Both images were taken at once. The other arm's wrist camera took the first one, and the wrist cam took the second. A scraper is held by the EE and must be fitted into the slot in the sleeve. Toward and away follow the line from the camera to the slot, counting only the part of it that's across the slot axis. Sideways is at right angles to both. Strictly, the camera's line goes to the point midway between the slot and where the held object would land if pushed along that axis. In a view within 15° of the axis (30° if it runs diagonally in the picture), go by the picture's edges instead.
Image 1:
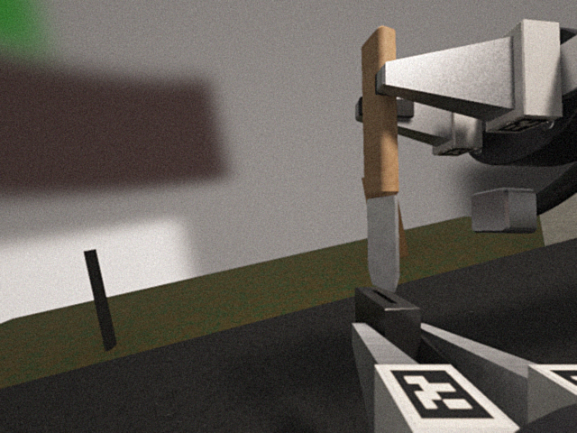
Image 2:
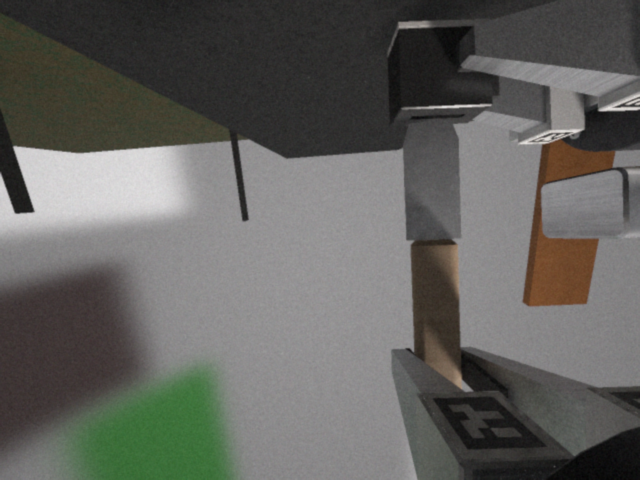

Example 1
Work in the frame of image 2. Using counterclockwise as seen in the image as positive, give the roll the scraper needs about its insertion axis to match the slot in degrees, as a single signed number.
-14.3

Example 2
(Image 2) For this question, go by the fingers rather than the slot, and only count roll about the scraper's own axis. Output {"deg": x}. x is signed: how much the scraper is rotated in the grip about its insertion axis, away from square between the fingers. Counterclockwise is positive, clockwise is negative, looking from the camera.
{"deg": 14.3}

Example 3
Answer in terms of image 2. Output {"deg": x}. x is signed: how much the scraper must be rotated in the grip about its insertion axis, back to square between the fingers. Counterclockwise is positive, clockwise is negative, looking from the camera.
{"deg": -14.3}

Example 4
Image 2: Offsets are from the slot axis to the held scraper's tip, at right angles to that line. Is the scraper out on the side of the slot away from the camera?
No

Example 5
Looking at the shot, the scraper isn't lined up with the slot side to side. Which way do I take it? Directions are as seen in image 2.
Right

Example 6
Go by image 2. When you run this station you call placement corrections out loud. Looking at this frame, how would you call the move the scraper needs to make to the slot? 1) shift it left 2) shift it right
2
